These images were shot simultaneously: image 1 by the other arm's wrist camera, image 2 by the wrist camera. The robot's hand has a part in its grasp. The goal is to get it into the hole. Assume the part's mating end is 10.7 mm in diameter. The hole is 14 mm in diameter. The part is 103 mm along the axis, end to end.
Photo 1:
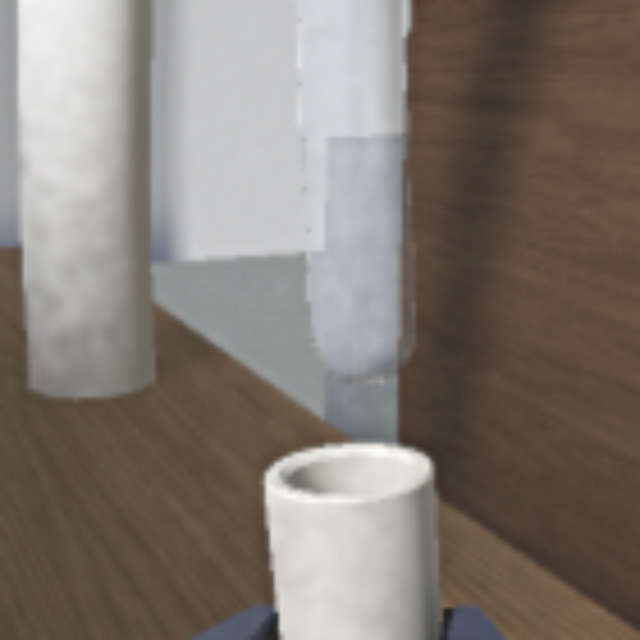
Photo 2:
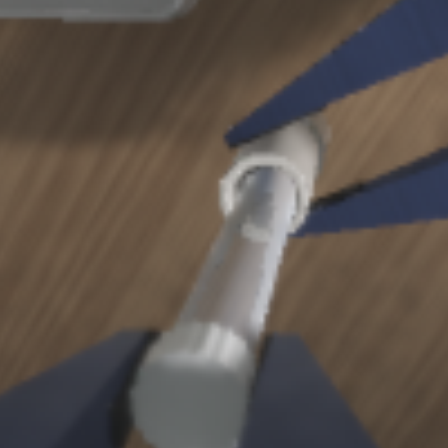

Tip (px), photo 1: (366, 381)
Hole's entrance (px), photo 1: (348, 469)
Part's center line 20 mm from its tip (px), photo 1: (356, 188)
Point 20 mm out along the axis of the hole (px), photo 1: (337, 290)
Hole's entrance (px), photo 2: (263, 198)
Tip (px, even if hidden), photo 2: (271, 188)
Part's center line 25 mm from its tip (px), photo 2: (258, 221)
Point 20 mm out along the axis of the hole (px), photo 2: (253, 223)
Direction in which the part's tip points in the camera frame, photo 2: [0.01, -0.22, 0.97]
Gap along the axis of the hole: 11.2 mm
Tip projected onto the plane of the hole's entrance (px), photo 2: (275, 176)
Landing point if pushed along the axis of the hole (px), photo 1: (372, 482)
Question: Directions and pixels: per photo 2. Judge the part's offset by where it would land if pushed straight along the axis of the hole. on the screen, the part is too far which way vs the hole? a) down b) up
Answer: b
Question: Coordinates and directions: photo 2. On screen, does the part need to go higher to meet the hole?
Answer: No
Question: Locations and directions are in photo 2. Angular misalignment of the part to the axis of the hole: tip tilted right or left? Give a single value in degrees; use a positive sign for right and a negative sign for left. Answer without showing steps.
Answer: 0
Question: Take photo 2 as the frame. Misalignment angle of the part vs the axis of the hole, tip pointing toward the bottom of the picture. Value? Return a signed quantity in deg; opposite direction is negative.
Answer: 0
